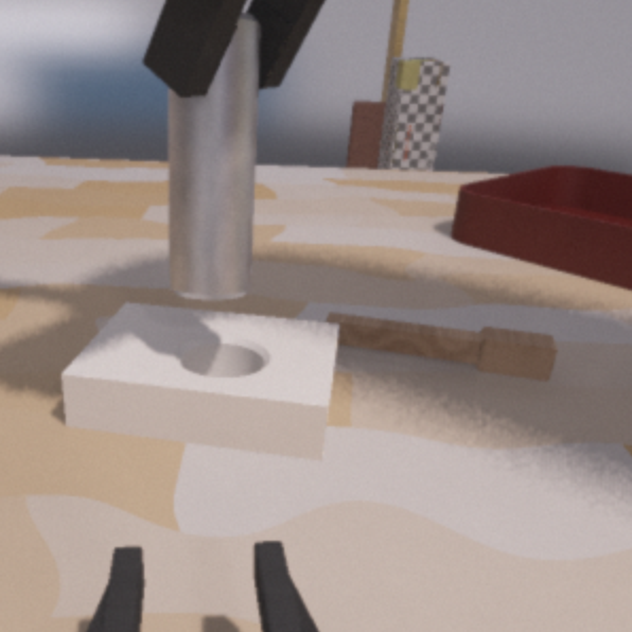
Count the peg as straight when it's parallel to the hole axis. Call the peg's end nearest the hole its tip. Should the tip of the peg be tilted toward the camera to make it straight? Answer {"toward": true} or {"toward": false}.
{"toward": false}
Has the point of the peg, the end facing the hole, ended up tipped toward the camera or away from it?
Toward the camera
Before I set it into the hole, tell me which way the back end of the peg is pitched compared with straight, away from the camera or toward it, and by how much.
Away from the camera by 9°
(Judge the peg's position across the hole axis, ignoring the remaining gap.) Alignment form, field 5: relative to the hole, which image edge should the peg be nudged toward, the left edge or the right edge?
Right edge
